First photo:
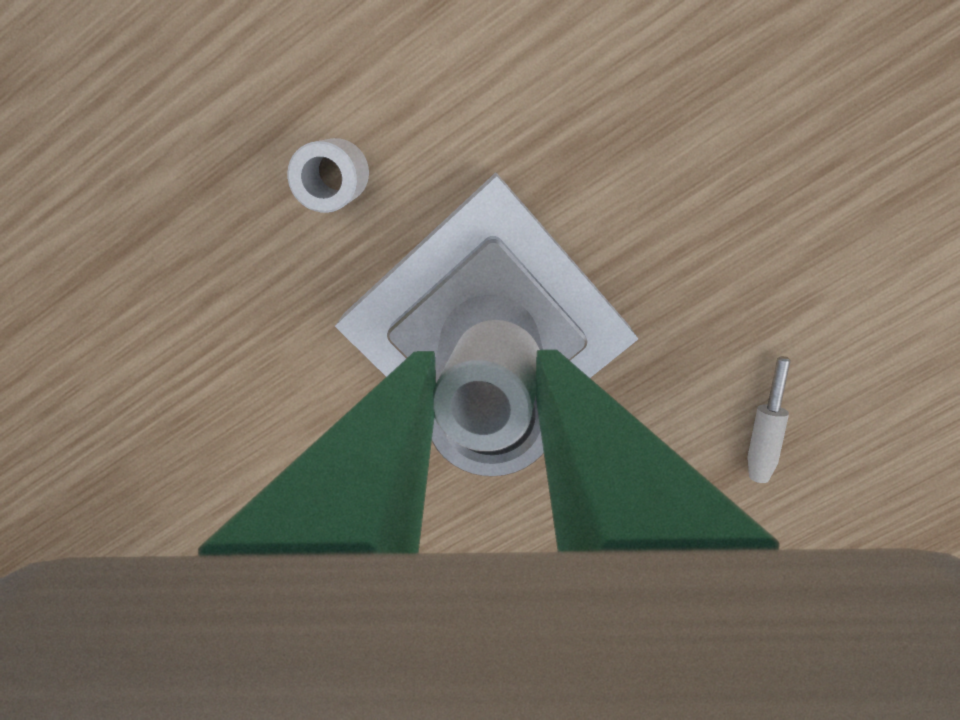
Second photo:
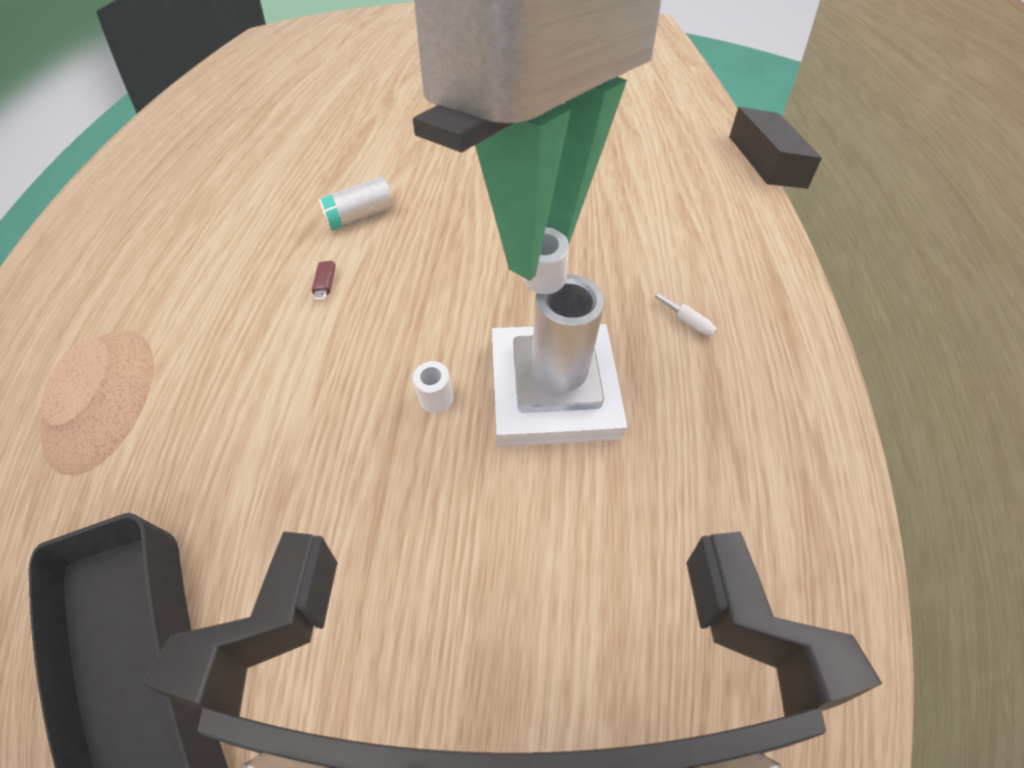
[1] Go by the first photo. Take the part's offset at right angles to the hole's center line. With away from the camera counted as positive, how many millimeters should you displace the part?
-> 14.1 mm
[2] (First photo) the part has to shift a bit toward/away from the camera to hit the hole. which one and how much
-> away, 14.1 mm
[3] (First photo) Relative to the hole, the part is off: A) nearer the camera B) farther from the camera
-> A
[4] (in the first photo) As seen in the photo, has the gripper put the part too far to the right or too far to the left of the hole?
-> It has put it too far to the right.
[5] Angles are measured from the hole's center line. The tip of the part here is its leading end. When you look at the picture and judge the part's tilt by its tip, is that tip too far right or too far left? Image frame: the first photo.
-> The tip is too far right.
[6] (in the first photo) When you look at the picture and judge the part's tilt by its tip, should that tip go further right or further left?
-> The tip should go further left.
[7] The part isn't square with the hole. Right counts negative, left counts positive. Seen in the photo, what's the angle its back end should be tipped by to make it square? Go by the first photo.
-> -9.6°
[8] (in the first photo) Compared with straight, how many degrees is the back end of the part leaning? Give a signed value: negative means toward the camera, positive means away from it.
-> +3.1°
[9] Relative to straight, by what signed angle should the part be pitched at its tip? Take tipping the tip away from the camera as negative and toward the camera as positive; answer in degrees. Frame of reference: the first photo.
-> -3.1°
